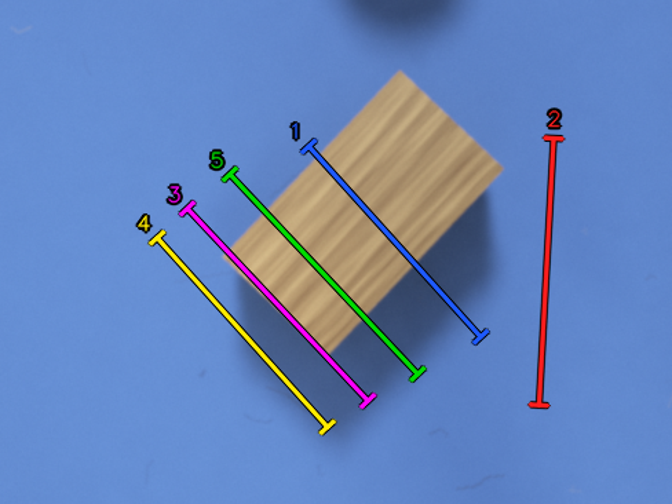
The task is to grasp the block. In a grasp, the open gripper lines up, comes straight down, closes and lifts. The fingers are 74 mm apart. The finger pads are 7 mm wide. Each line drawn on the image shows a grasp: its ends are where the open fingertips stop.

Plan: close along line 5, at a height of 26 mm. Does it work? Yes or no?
Yes
